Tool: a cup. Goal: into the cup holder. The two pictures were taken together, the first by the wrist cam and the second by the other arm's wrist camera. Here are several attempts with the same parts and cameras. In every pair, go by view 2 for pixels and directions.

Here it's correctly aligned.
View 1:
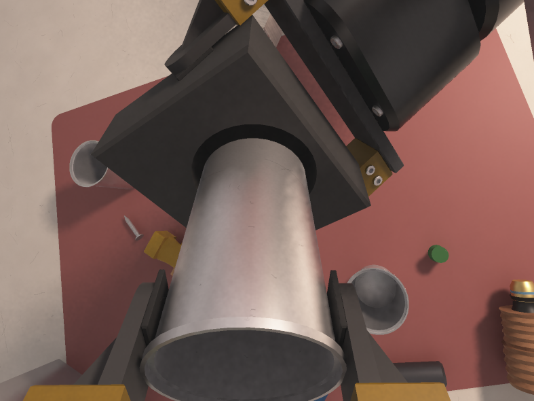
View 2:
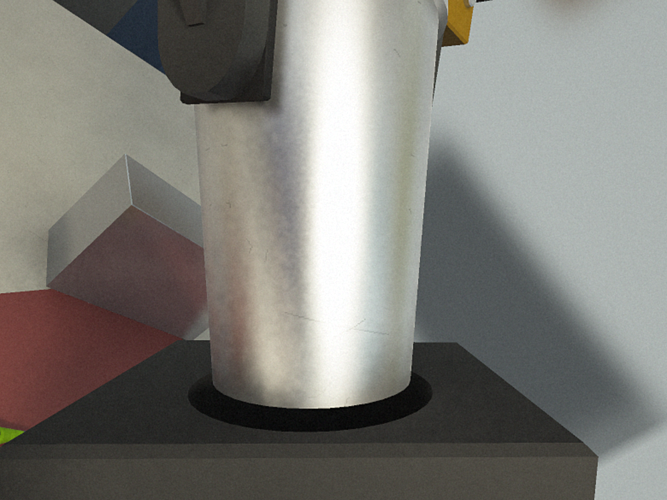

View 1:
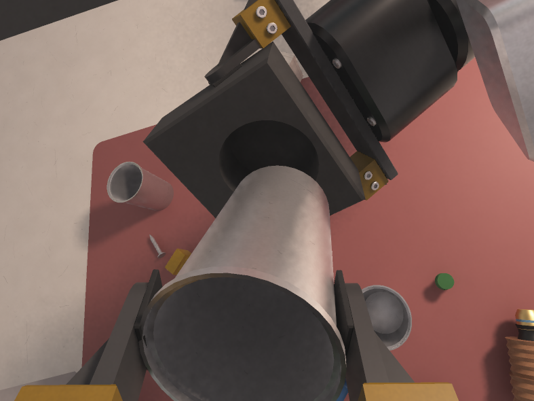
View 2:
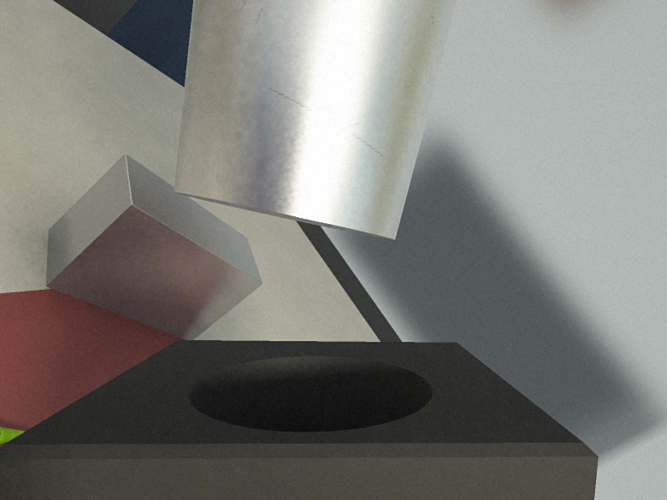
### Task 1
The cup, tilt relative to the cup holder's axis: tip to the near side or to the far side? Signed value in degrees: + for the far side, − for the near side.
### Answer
+2
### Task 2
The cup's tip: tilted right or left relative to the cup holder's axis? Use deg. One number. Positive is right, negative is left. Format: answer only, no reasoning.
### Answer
-11
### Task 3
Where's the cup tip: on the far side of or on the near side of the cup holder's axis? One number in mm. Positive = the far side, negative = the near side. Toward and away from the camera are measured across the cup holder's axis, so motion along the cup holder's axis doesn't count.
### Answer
-5.2
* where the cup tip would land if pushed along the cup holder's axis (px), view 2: (289, 393)
